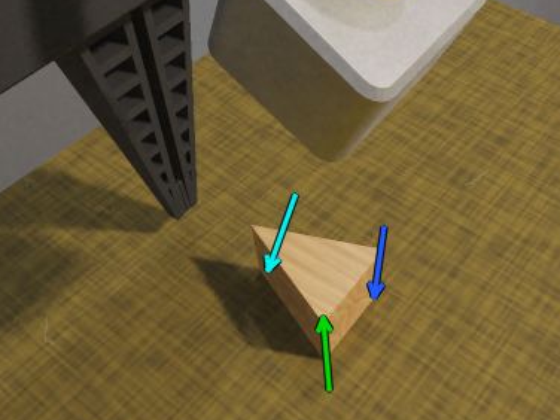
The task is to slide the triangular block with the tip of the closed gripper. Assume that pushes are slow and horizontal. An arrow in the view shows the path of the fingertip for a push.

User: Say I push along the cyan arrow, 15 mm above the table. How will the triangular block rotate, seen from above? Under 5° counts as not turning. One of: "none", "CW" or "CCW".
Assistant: CCW
